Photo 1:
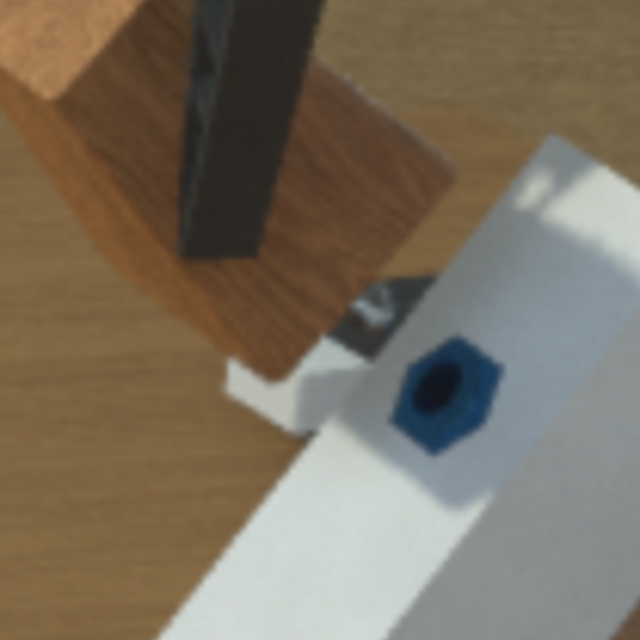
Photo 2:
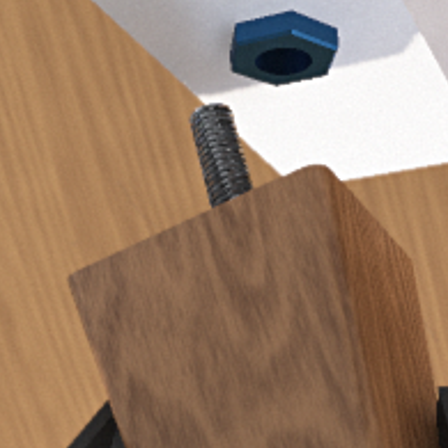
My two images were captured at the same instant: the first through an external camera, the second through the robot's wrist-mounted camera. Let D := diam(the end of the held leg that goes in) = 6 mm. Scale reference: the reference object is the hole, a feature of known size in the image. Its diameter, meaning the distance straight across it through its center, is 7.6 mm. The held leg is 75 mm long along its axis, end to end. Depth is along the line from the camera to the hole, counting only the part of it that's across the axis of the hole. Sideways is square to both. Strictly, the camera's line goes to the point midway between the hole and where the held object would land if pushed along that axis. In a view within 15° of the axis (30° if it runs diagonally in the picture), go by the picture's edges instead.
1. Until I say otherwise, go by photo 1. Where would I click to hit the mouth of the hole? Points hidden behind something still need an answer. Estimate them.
[436, 388]

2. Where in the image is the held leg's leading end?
[374, 312]

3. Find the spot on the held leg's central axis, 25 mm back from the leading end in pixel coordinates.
[276, 210]

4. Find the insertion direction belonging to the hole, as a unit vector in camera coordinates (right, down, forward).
[0.55, 0.50, 0.67]

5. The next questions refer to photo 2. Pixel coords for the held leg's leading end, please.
[211, 115]

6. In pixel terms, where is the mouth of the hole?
[283, 61]

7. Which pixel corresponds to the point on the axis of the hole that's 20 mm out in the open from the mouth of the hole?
[288, 203]

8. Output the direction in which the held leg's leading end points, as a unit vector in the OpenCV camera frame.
[-0.24, -0.86, 0.44]

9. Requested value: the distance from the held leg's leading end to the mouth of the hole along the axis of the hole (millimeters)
7

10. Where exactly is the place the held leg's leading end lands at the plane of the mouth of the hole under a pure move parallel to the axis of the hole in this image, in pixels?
[210, 67]

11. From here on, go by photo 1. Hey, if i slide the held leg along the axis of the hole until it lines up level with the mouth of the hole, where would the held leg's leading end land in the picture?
[413, 341]

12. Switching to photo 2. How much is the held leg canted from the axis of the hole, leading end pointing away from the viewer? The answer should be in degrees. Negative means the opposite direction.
+11.1

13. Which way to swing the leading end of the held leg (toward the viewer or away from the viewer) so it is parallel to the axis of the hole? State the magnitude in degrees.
11.1 degrees toward

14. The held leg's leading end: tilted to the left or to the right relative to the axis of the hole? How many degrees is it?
11.6 degrees left

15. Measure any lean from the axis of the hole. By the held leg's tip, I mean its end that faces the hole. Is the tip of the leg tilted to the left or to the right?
The tip is tilted to the left.

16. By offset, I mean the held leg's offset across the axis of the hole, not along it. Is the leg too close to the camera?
No.

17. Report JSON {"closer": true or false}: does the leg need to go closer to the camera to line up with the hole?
{"closer": true}

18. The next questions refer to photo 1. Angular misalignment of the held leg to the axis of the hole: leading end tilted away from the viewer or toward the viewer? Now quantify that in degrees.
15.0 degrees away

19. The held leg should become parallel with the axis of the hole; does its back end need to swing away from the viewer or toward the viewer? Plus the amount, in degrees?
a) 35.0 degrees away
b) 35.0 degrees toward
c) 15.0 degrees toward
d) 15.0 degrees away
d
